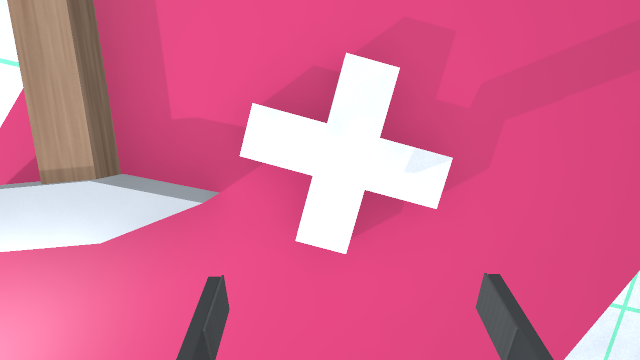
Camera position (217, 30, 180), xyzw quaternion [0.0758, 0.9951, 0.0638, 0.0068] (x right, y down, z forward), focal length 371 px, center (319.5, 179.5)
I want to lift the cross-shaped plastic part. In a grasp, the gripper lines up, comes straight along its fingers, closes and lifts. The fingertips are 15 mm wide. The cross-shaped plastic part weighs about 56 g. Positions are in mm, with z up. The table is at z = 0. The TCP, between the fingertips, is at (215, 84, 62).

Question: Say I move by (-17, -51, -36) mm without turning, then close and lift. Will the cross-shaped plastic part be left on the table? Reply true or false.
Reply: true
